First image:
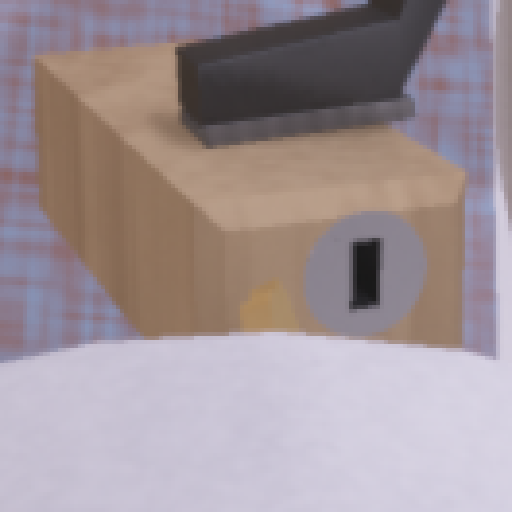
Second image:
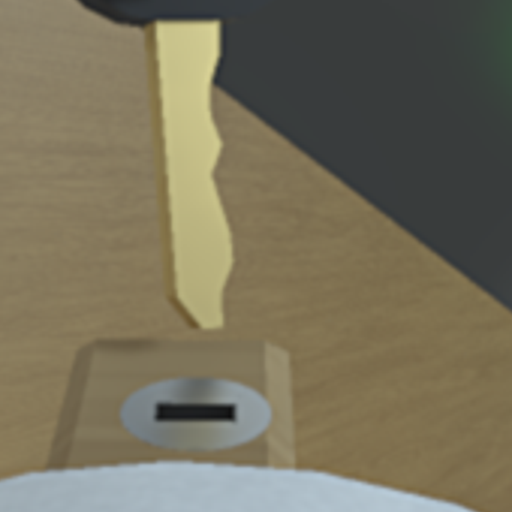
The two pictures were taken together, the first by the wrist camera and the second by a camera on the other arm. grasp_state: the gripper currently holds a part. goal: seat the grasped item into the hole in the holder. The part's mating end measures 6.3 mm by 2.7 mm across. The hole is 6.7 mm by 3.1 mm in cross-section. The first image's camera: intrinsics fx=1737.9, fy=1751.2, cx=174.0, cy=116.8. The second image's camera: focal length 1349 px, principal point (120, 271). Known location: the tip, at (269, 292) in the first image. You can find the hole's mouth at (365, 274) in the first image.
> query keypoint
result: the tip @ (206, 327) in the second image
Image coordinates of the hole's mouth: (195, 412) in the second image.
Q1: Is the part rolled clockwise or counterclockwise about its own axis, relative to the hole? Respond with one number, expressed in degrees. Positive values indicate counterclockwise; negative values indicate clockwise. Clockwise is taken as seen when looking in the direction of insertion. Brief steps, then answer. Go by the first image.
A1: Across its tip, its midline runs from (255, 299) to (283, 286)
Matched to the hole, that would run from (254, 292) to (284, 293)
So it's rolled about 28° counterclockwise
Answer: 28
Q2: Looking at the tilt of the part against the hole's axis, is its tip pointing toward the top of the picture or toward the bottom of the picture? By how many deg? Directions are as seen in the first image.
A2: Up, 5 degrees
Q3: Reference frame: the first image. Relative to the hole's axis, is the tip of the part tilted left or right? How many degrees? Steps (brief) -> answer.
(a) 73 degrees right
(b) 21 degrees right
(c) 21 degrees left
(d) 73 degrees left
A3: Tip at (269, 292)
10 mm back along its center line: (268, 344)
If it were straight, that would be at (311, 332)
The difference has a component of 40.1 px left
At about 11.2 px/mm, that's 40.1 / 11.2 = 3.6 mm
Its back end leans asin(3.6 / 10) = 21° that way, so its tip points right
Answer: b
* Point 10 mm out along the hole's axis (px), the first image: (411, 311)
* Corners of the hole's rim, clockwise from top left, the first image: (350, 241), (381, 237), (380, 306), (349, 310)
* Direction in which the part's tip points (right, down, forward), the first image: [0.06, -0.34, 0.94]
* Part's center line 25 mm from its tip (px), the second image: (184, 43)
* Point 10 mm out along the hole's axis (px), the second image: (194, 301)
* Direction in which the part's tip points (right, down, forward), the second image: [0.08, 1.00, 0.02]
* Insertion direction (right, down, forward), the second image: [0.03, 0.92, 0.39]
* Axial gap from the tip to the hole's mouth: 2.8 mm
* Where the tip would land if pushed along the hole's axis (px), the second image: (206, 355)
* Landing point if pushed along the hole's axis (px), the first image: (258, 282)
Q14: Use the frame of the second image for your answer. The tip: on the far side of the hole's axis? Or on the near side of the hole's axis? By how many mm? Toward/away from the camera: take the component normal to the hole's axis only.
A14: Far side, 10.5 mm
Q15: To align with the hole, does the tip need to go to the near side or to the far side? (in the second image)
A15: Near side
